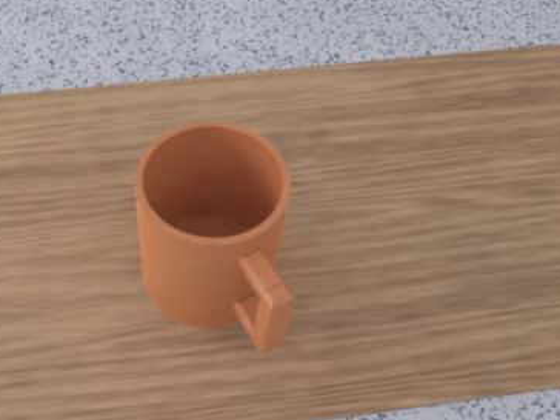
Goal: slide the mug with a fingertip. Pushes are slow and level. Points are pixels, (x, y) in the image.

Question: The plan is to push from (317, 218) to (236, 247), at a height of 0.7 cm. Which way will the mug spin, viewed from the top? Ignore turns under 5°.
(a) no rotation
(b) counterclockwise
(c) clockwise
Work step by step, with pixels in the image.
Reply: In the image, it goes mostly left.
The center of mass is at (215, 243). Projected to the push's height, it's at (213, 270).
The push's line passes above the center of mass.
Pushing left, above the center of mass, turns it counterclockwise.
Answer: b
